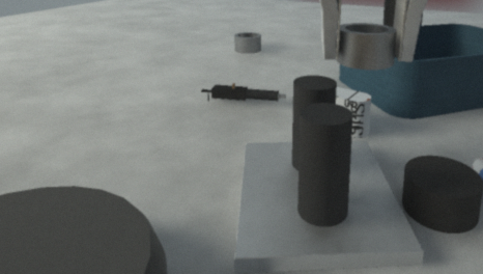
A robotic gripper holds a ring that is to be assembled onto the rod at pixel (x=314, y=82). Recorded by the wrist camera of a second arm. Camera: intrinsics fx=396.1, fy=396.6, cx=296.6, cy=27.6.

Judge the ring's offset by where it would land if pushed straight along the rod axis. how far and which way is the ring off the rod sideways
27.1 mm right

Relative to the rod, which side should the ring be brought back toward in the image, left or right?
Left

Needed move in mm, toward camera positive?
15.4 mm

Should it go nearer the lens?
Yes
